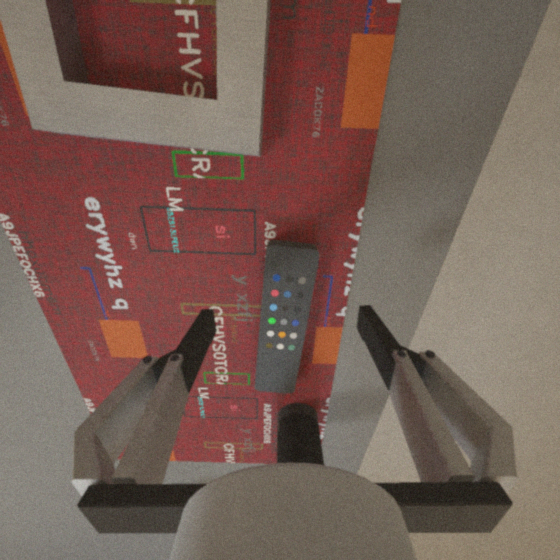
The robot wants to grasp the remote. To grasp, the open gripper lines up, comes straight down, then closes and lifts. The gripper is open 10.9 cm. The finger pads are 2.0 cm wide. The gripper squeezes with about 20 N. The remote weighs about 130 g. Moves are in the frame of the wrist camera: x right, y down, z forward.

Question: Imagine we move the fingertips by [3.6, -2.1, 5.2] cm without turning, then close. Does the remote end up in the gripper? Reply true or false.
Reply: false

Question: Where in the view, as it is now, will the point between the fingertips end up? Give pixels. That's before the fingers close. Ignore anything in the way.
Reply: [321, 288]
